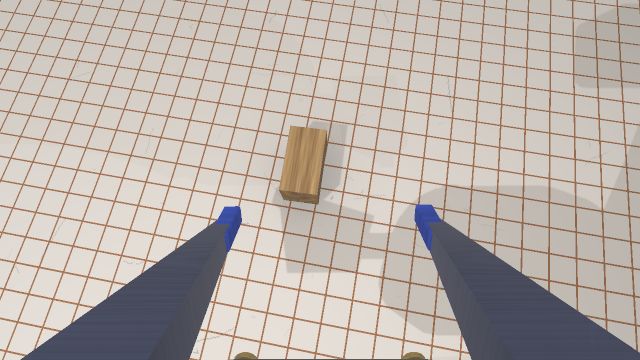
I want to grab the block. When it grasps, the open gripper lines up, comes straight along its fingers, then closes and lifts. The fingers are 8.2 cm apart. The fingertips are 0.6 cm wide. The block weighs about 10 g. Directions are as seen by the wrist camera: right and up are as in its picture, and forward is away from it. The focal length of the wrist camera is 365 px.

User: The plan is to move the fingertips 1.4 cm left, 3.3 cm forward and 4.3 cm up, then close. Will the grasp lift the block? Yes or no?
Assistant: Yes

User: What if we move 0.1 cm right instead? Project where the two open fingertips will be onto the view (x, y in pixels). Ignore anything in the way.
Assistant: [243, 214] and [416, 212]

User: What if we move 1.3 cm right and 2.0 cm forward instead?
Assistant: [273, 210] and [428, 209]

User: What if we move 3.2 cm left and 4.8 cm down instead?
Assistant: [174, 314] and [346, 313]

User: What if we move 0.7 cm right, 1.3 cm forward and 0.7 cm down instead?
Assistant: [261, 225] and [422, 224]

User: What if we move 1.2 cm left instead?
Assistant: [215, 214] and [388, 212]
